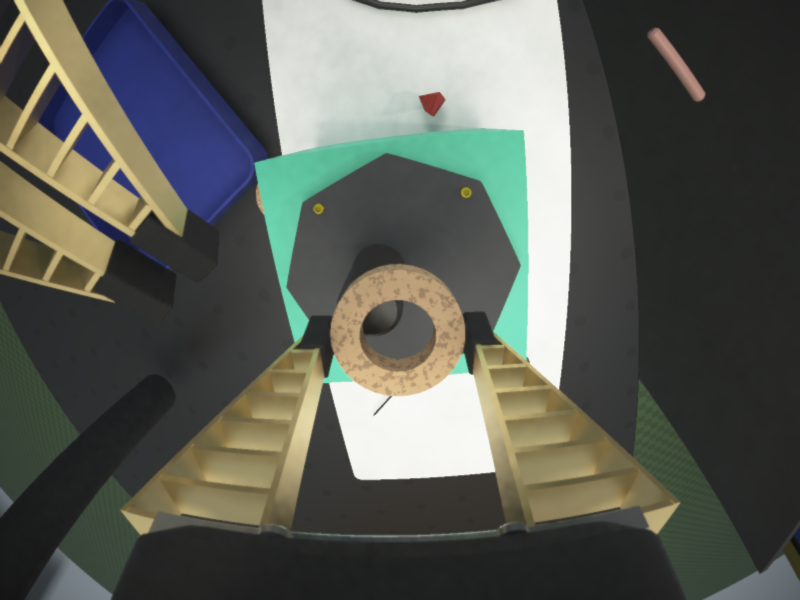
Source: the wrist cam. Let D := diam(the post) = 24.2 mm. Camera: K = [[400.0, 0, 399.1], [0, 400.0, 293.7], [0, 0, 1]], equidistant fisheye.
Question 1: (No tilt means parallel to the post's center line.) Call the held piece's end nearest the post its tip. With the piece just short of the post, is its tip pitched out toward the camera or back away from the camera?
Back away from the camera
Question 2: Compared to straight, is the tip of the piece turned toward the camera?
No
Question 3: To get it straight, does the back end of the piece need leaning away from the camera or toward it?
Away from the camera
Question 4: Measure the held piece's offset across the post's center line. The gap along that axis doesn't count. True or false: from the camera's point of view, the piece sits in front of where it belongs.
False
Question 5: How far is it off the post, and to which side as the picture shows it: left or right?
11.0 mm to the right
